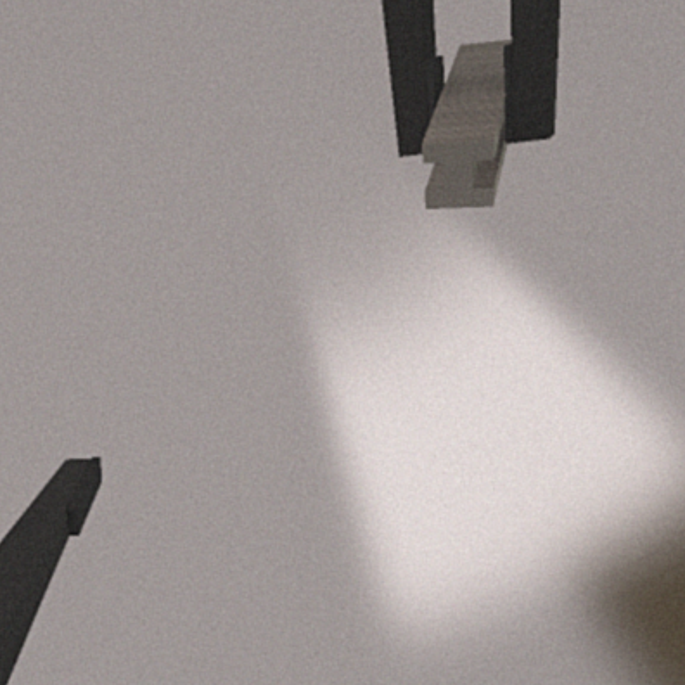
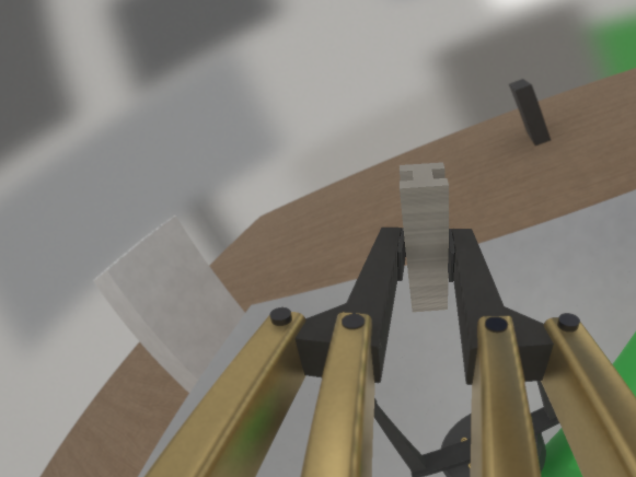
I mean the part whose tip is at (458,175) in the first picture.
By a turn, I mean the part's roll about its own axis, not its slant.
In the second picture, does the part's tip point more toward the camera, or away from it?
away
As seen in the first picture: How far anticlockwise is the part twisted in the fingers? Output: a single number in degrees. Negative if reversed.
-5
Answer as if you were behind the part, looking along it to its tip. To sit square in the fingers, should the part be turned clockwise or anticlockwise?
clockwise
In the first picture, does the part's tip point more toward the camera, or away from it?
toward
